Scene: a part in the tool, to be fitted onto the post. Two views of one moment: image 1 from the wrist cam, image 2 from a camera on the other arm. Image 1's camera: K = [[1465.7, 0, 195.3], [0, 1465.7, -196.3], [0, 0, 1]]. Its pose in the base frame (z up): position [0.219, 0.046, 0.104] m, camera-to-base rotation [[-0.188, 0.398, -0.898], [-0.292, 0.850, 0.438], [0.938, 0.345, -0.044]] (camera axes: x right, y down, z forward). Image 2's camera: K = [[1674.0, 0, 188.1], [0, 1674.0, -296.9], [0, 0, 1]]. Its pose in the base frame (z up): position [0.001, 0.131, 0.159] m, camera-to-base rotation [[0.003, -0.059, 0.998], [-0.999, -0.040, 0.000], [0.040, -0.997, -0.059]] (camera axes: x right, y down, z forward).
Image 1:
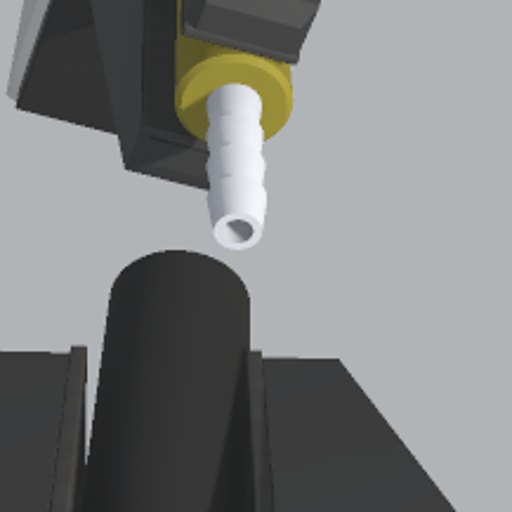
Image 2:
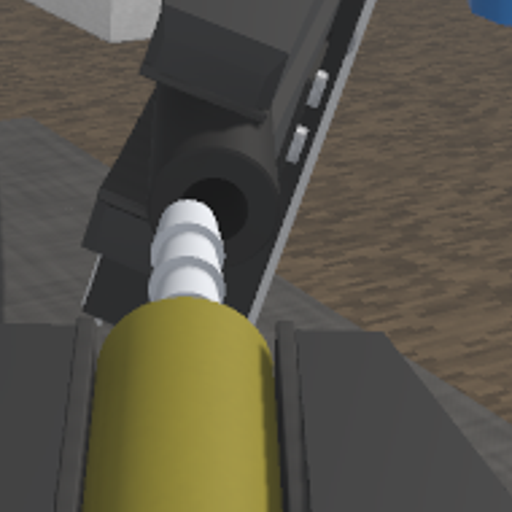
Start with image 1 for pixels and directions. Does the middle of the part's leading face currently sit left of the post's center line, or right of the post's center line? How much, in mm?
left, 4.7 mm

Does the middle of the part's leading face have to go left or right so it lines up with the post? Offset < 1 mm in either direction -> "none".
right

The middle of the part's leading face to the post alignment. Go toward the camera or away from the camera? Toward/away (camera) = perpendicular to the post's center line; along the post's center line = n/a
away

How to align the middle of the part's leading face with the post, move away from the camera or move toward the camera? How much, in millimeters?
away, 3.8 mm

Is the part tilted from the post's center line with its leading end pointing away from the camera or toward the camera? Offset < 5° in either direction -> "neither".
neither

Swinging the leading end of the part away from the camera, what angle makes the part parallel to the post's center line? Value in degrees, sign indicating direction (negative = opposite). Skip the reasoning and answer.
-1

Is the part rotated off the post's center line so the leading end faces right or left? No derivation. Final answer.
right
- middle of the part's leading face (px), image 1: (180, 300)
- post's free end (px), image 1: (237, 231)
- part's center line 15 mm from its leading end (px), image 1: (167, 465)
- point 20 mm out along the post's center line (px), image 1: (243, 427)
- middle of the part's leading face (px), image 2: (213, 210)
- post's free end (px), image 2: (187, 225)
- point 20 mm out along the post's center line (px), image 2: (190, 95)
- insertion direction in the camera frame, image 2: [-0.01, 0.25, -0.97]
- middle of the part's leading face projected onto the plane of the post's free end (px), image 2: (214, 293)
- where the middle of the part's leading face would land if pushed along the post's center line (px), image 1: (181, 197)

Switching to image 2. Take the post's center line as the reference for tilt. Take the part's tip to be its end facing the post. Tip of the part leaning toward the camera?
Yes

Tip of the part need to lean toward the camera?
No
